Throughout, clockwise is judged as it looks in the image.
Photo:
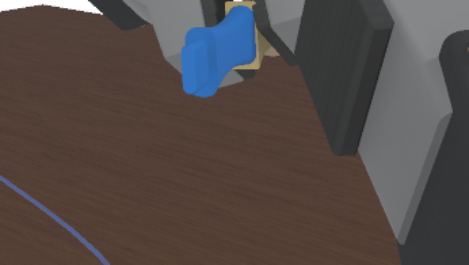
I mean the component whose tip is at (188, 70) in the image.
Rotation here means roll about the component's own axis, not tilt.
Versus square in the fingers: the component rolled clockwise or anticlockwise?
Clockwise
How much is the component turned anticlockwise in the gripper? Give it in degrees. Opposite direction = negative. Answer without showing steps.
-16
